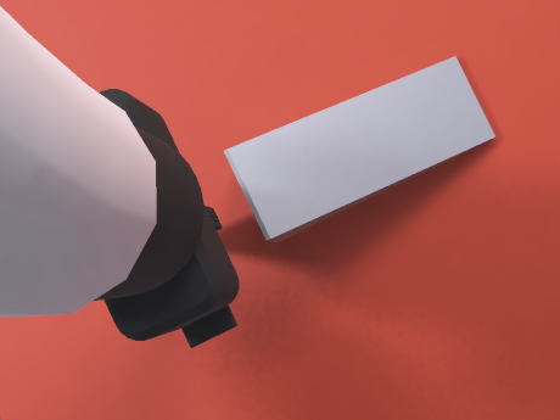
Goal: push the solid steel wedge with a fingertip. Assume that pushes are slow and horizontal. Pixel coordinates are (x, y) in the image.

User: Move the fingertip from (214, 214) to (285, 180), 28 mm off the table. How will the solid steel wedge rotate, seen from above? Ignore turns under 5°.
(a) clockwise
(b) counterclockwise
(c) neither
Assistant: c

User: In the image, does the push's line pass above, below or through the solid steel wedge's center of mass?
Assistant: Through it

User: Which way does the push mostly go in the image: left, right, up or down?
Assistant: right
